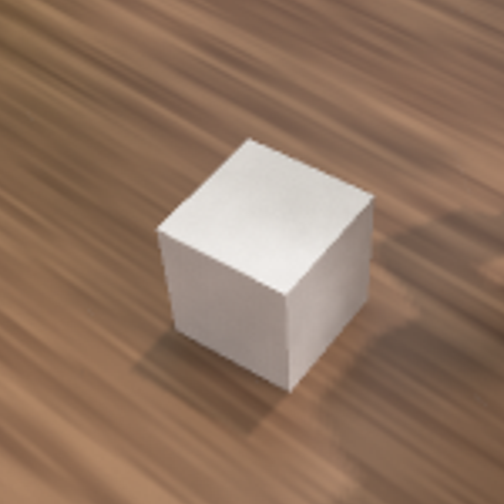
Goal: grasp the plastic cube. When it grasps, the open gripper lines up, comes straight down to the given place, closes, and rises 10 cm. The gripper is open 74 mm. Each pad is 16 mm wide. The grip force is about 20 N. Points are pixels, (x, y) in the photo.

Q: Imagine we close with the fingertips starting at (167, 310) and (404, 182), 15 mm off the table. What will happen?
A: It's held firmly, and lifts cleanly.
